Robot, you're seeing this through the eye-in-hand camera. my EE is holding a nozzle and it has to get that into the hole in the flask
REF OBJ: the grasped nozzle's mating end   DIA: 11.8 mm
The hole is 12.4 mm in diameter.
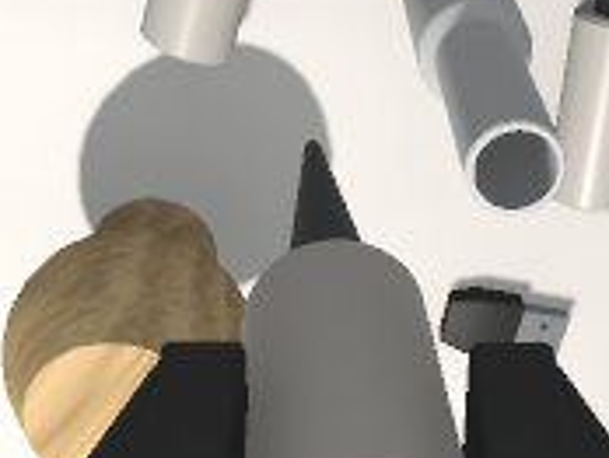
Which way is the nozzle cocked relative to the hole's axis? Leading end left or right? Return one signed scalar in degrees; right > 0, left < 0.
-3
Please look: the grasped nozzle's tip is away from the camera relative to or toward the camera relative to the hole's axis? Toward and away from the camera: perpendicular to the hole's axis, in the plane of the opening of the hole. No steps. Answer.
toward
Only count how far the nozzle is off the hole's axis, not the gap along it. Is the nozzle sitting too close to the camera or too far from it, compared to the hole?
Too close
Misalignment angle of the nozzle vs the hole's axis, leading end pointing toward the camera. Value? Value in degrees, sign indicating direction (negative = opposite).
1
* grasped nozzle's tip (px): (312, 148)
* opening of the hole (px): (515, 170)
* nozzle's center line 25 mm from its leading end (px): (323, 228)
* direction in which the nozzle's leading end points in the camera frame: [-0.08, -0.56, 0.83]
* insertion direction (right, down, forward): [-0.04, -0.56, 0.83]
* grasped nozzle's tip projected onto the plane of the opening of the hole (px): (312, 134)
